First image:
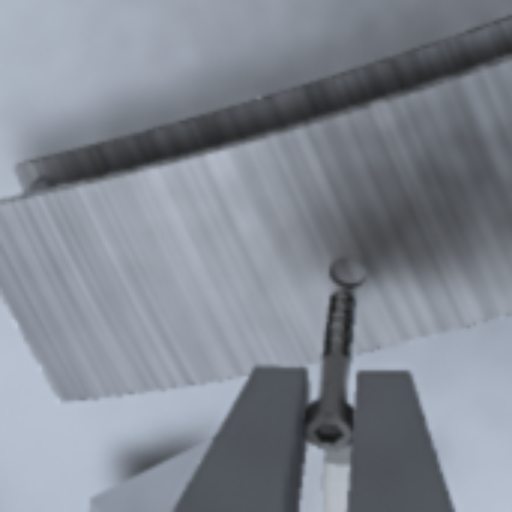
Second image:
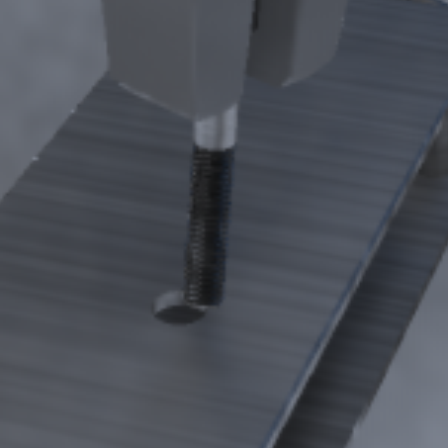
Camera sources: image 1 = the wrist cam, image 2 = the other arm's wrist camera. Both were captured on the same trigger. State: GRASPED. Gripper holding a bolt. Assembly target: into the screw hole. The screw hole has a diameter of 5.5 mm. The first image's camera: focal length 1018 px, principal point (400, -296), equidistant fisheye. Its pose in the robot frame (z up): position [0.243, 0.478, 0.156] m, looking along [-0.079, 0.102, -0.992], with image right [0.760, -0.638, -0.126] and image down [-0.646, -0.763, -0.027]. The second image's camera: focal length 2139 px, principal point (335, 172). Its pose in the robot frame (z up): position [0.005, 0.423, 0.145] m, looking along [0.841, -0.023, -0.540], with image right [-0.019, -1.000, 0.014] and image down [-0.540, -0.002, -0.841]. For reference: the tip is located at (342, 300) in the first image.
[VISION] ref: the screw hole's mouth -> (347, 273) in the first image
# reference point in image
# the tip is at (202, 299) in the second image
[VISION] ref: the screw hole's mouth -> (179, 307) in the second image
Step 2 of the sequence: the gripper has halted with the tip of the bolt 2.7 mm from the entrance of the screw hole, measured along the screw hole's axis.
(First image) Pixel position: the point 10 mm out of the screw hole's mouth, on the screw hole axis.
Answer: (335, 307)
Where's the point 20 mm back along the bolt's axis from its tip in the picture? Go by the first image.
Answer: (334, 376)
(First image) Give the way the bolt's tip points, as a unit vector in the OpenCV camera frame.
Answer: [0.00, 0.03, 1.00]
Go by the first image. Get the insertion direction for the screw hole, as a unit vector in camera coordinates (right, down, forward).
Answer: [0.13, 0.03, 0.99]
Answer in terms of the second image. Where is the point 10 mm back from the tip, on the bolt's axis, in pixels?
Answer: (209, 207)
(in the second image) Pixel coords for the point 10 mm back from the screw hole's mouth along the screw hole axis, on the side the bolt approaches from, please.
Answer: (177, 222)
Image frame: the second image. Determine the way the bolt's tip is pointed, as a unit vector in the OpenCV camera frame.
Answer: [-0.09, 0.89, 0.45]
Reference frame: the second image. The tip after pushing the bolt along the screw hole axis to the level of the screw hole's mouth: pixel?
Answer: (203, 322)
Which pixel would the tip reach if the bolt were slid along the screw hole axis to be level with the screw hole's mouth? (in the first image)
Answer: (345, 291)
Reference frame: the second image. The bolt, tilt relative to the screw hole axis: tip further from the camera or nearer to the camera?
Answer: Nearer
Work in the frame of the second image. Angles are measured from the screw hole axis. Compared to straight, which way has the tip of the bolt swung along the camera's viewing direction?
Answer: Toward the camera
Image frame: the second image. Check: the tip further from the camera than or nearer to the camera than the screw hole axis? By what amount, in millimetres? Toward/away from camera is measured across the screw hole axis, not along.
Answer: 2.5 mm nearer
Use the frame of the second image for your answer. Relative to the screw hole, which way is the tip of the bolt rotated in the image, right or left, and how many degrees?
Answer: Left, 5 degrees
